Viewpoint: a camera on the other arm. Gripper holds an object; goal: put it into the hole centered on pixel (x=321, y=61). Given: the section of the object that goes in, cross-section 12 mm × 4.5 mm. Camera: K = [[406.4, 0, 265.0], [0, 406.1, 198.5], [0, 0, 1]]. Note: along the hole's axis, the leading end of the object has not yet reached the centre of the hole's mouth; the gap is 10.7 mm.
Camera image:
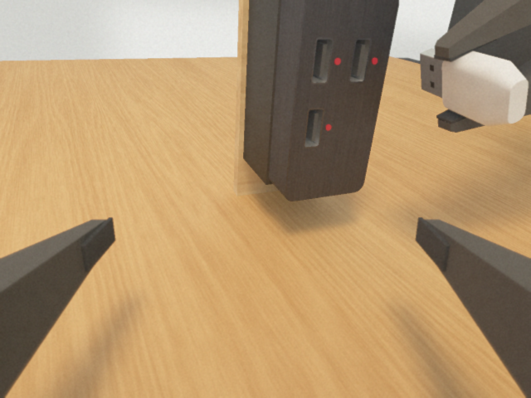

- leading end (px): (426, 69)
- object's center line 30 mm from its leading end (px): (503, 97)
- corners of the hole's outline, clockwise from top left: (316, 39), (332, 39), (326, 82), (311, 82)
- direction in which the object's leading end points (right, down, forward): [-0.34, -0.49, 0.80]
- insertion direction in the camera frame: [-0.37, -0.46, 0.80]
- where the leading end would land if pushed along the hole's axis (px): (403, 62)

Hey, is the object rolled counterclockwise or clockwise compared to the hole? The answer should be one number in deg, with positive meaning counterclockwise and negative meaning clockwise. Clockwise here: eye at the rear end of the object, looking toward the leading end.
+21

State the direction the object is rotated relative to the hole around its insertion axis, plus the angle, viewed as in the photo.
counterclockwise, 21°

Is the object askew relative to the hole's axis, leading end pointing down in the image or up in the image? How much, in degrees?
up, 2°

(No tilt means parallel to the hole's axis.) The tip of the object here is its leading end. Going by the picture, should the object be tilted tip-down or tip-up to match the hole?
tip-down

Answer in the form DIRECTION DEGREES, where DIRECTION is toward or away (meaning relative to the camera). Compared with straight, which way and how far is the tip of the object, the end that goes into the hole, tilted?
away 2

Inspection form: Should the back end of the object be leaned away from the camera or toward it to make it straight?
The back end should be leaned 2° away from the camera.

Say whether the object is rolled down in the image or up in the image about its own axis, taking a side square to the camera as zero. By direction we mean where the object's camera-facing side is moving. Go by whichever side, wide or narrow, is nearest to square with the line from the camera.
down

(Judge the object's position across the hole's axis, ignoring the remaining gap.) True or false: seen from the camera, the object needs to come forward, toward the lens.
True

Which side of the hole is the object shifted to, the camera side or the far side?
The far side, 30.4 mm.
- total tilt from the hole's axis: 3°
